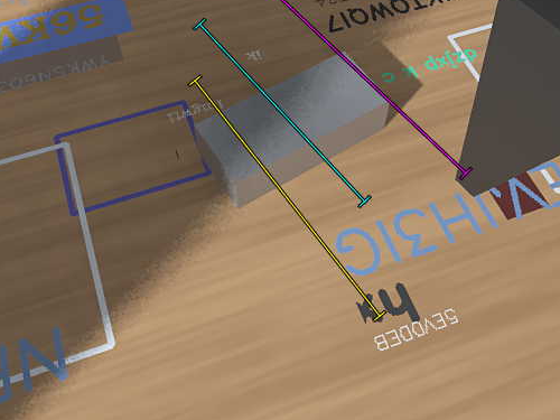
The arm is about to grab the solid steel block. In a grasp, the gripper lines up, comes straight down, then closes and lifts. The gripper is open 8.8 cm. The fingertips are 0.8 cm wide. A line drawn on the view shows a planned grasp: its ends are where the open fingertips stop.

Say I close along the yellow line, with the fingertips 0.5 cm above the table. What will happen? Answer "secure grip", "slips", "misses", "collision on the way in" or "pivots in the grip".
secure grip
